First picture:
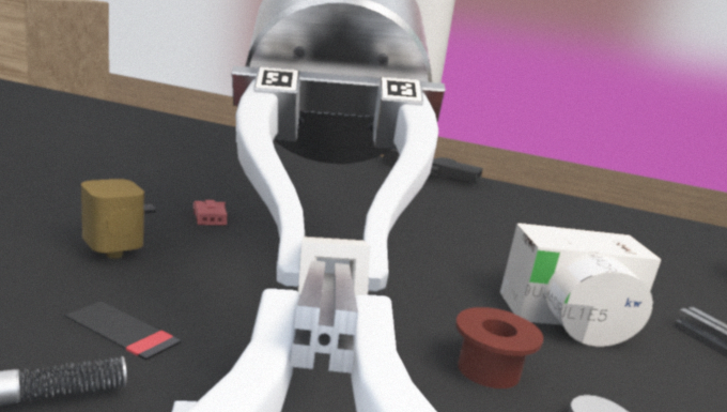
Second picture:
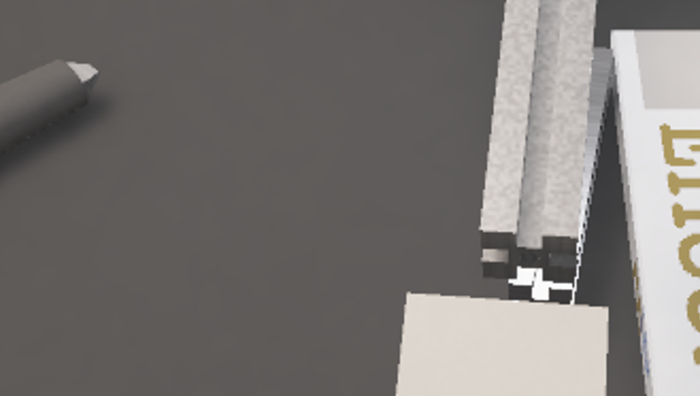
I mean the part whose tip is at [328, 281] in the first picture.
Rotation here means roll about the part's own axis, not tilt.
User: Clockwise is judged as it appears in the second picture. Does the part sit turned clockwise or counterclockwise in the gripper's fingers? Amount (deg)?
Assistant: counterclockwise, 2.8°
